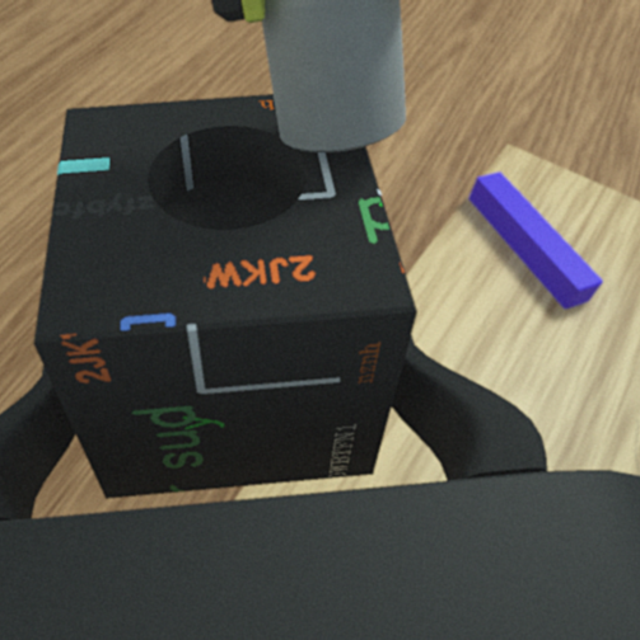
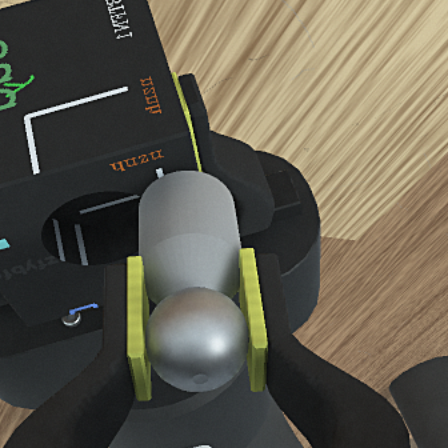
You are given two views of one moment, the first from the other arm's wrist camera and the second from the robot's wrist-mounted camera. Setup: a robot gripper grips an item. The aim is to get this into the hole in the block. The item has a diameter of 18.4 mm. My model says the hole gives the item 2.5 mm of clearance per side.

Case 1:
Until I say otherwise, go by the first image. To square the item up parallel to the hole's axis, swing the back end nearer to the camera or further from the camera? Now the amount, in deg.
nearer, 16°

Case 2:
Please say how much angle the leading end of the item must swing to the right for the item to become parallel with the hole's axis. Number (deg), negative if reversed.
-10

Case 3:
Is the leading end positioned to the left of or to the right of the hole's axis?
right

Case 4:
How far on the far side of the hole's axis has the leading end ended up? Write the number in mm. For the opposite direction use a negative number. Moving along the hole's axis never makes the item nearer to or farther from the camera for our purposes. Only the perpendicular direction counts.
6

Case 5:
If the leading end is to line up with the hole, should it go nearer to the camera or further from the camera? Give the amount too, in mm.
nearer, 6 mm
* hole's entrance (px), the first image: [227, 174]
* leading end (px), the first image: [342, 128]
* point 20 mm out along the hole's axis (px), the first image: [219, 46]
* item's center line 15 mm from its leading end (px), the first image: [330, 20]
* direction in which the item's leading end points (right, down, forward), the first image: [0.18, 0.80, 0.57]
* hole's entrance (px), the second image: [101, 230]
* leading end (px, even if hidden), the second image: [186, 209]
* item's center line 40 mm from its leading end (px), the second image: [199, 367]
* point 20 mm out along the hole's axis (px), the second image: [120, 315]
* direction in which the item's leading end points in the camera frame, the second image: [-0.08, -0.70, 0.71]
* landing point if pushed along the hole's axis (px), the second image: [182, 194]
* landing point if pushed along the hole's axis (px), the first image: [340, 149]

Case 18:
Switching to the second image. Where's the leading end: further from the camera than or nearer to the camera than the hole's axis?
nearer
